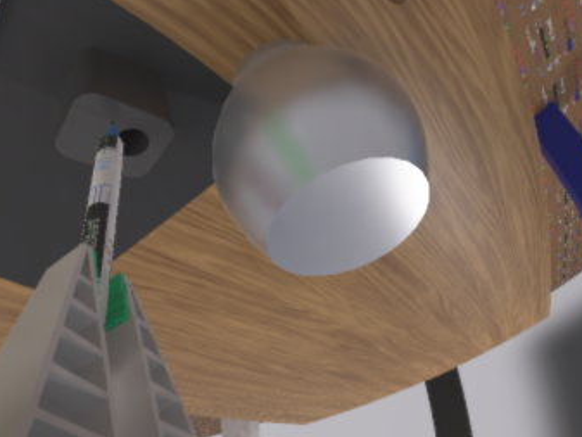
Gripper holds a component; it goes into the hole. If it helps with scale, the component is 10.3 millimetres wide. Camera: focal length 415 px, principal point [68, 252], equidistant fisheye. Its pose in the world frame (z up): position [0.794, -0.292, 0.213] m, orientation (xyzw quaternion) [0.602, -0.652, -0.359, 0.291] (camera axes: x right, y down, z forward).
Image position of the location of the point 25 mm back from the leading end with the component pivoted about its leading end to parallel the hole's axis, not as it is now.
[115, 159]
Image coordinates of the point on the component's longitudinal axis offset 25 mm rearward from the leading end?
[109, 153]
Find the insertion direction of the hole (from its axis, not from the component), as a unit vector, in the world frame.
[0.00, 0.00, -1.00]
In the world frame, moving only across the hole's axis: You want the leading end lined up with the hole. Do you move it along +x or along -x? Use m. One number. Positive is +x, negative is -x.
-0.0127
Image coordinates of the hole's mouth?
[131, 142]
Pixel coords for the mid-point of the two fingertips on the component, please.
[89, 274]
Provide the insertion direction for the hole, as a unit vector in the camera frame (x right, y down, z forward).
[0.05, -0.82, 0.57]
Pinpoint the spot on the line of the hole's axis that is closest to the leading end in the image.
[131, 143]
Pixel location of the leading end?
[114, 122]
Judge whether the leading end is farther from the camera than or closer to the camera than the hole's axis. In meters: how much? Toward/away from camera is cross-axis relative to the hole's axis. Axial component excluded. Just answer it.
0.0129 m closer
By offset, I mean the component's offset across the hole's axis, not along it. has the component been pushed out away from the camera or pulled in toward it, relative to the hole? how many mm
pulled in toward the camera, 12.9 mm
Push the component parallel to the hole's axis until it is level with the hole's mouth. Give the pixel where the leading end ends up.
[114, 121]
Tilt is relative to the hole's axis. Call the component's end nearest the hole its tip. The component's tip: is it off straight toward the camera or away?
Away, by 7°.
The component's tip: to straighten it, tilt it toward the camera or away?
Toward, by 7°.
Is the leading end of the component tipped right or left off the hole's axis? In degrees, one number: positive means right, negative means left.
5
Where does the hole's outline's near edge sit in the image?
[130, 128]
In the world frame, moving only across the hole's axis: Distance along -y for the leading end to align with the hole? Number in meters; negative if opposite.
0.0077
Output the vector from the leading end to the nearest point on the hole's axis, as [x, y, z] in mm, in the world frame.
[-12.7, -7.7, 0.0]
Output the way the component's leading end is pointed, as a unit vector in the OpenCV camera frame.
[0.15, -0.74, 0.65]
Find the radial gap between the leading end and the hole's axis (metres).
0.0148
